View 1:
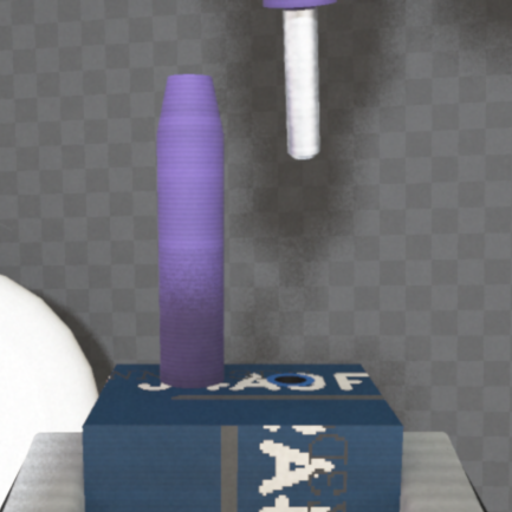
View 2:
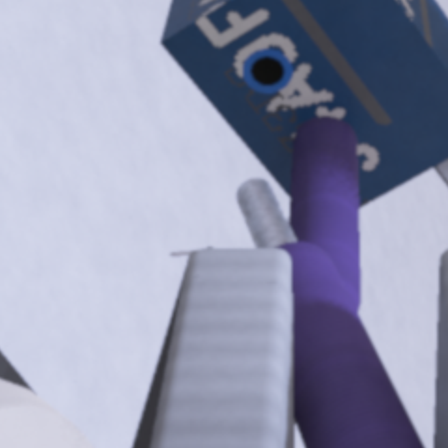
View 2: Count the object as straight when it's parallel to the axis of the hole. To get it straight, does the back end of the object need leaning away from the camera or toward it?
Away from the camera

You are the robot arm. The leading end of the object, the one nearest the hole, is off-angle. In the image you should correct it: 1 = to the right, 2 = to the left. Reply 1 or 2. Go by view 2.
1

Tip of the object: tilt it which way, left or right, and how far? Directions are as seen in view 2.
14° to the right

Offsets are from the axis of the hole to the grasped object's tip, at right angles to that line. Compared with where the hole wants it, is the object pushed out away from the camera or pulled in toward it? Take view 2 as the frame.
Pulled in

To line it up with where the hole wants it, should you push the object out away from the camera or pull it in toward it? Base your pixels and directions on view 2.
Push out

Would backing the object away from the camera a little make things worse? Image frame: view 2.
No
